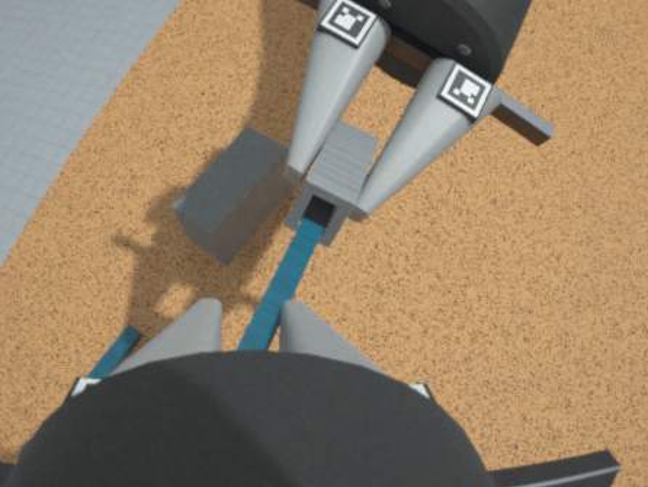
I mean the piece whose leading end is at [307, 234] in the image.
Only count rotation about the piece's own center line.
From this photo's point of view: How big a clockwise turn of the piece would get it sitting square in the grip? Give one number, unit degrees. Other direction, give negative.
-15
